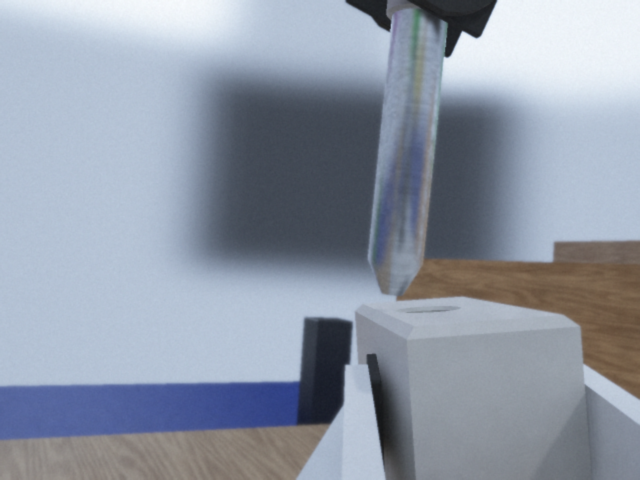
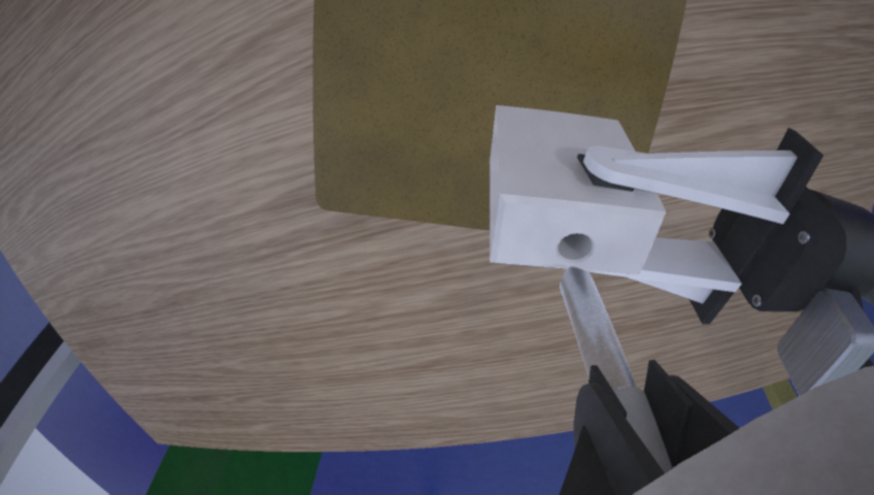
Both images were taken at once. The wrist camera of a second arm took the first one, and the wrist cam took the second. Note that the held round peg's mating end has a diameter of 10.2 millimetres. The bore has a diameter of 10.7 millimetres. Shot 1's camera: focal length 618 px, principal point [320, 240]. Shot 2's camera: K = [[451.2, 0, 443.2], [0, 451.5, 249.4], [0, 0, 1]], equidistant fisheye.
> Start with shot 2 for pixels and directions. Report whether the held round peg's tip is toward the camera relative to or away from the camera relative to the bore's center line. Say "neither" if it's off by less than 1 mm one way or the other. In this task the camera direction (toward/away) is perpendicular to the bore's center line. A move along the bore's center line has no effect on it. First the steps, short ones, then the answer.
Shot 2: tip at [571, 271], bore at [575, 248]
Shot 1: tip at [391, 294], bore at [427, 309]
Let g be the gap along the axis, d the offset away from shot 2's camera, and s the offset to the right in shot 2
s ≈ -2.6 mm
In shot 2 it looks 6.6 mm out along the axis: 0.67 g + 0.74 d + 0.01 s = 6.6
In shot 1 it looks 3.1 mm out along the axis: 1.0 g - 0.06 d - 0.08 s = 3.1
Solving: g = 3.3 mm, d = 6.0 mm
So: Away
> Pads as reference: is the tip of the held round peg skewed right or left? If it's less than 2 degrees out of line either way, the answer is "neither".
neither
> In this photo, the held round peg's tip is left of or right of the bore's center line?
Left
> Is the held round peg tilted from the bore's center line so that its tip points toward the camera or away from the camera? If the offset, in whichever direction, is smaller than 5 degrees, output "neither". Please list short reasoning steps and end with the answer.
Tip at [571, 271]
30 mm back along its center line: [597, 339]
If it were straight, that would be at [584, 350]
The difference has a component of 7.6 px toward the camera
At about 2.22 px/mm, that's 7.6 / 2.22 = 3.4 mm
Its back end leans asin(3.4 / 30) = 7° that way, so its tip points away from the camera
So: Away
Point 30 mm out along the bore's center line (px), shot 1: [417, 149]
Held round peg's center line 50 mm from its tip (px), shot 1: [419, 23]
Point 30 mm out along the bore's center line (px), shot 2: [590, 325]
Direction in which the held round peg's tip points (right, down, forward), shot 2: [0.00, -0.54, 0.84]
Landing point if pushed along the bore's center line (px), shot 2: [570, 264]
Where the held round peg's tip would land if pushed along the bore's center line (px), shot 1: [393, 311]
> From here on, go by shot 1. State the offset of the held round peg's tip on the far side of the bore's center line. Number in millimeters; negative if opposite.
-1.3
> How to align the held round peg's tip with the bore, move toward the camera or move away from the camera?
Away
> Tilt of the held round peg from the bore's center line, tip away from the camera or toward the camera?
Away
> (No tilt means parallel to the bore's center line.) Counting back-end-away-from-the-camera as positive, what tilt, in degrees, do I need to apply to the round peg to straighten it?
2 degrees
